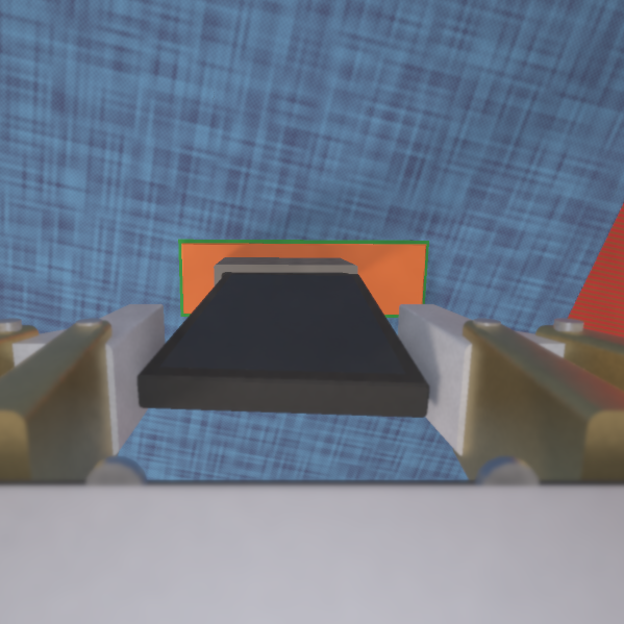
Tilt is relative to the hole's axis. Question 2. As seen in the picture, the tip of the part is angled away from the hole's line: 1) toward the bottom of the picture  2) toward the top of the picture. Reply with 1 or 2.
2
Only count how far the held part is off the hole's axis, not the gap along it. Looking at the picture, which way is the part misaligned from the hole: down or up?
Up
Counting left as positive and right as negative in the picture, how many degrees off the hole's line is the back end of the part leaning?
4°
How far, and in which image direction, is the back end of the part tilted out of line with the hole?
4° to the left
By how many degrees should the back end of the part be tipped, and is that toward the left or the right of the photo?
4°, toward the right.
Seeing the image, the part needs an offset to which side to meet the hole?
The left
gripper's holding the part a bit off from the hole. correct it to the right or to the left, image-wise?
to the left
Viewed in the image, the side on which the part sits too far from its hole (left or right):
Right
